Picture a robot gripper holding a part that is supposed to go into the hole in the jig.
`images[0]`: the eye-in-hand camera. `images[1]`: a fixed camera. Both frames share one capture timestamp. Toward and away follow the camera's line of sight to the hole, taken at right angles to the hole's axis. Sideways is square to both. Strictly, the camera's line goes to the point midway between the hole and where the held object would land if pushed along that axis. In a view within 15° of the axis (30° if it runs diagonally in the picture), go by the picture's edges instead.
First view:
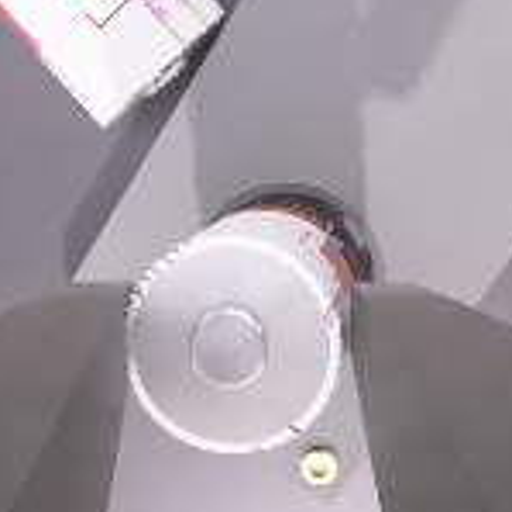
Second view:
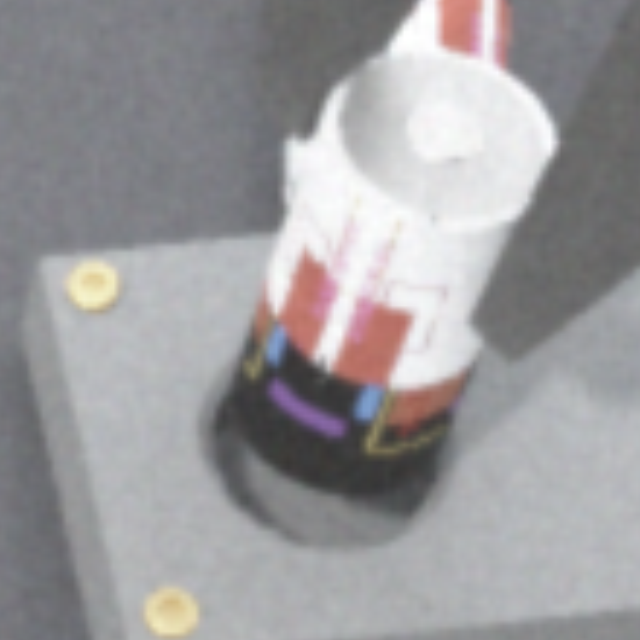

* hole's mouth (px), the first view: [287, 278]
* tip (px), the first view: [281, 280]
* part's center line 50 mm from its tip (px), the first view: [229, 346]
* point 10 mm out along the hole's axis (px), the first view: [282, 295]
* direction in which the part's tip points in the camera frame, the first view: [0.16, -0.18, 0.97]
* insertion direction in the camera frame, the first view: [0.12, -0.29, 0.95]
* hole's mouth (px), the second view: [328, 438]
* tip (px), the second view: [337, 410]
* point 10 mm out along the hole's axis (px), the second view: [343, 394]
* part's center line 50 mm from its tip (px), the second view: [442, 136]
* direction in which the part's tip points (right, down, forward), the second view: [-0.09, 0.56, 0.83]
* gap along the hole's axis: 4.6 mm
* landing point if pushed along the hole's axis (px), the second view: [330, 430]
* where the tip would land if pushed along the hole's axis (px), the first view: [284, 272]

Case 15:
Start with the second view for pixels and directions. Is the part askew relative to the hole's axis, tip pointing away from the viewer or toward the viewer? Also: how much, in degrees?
toward, 7°

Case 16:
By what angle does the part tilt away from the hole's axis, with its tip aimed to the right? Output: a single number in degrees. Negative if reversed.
-1
